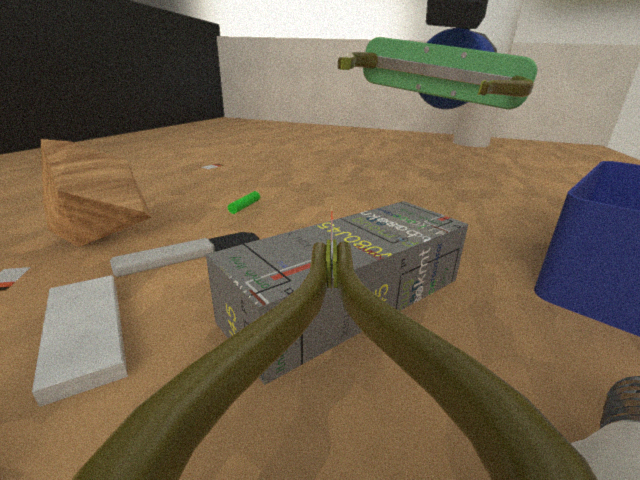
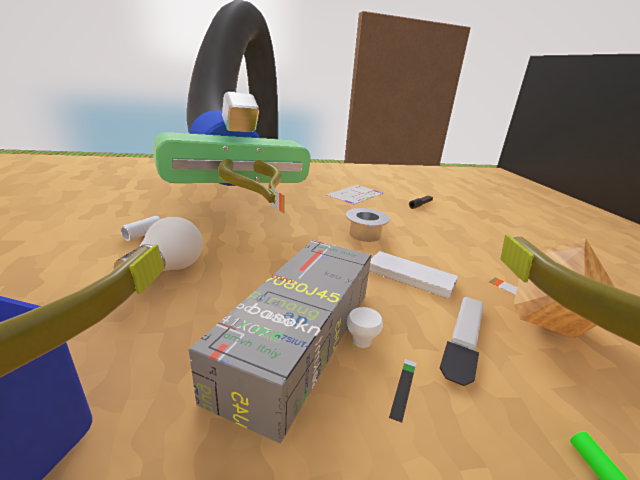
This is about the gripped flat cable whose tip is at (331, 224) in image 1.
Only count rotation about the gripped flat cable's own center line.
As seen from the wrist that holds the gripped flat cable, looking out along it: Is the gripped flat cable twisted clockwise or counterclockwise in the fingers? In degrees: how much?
2° clockwise

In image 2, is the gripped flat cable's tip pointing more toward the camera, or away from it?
Toward

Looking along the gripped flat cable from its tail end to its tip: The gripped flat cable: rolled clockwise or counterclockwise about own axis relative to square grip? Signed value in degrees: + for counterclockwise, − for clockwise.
-2

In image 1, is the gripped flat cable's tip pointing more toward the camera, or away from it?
Away
